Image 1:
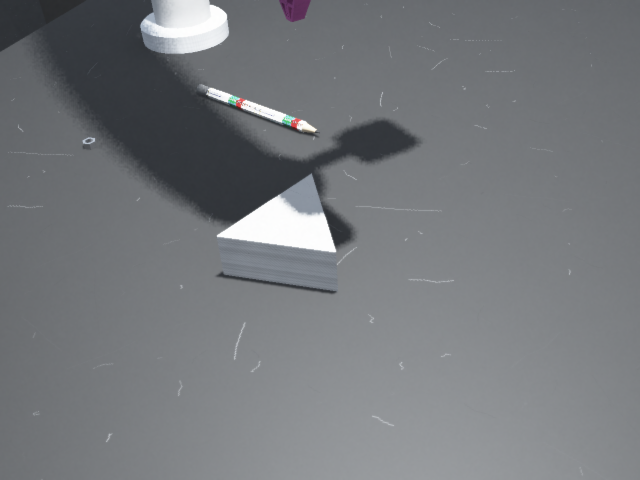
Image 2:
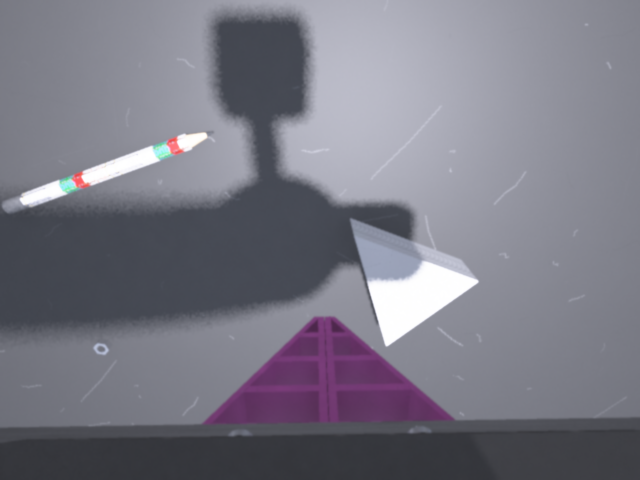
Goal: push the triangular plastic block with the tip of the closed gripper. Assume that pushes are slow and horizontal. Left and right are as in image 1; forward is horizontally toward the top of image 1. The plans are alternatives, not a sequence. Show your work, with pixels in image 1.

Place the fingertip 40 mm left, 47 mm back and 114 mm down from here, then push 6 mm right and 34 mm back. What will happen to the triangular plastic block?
Center of mass: (290, 237)
Path: (245, 222) to (249, 256)
Looking along the push, its line passes 26 mm right of the center of mass.
Pushing on the right turns it counterclockwise.
Answer: It slides, and turns counterclockwise by about 30° (seen from above).

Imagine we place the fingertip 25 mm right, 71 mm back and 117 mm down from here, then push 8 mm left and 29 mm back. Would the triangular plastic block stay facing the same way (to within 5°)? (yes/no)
Center of mass: (290, 237)
Path: (347, 246) to (334, 278)
Looking along the push, its line passes 34 mm left of the center of mass.
Pushing on the left turns it clockwise.
Answer: no

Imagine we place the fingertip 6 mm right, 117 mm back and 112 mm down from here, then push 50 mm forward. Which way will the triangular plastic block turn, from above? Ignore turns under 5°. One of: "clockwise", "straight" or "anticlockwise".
Center of mass: (290, 237)
Path: (316, 291) to (317, 236)
Looking along the push, its line passes 17 mm right of the center of mass.
Pushing on the right turns it counterclockwise.
Answer: anticlockwise

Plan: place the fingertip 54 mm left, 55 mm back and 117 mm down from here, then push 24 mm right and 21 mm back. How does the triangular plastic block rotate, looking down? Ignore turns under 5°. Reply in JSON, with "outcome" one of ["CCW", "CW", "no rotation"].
Center of mass: (290, 237)
Path: (222, 235) to (257, 254)
Looking along the push, its line passes 19 mm right of the center of mass.
Pushing on the right turns it counterclockwise.
Answer: {"outcome": "CCW"}
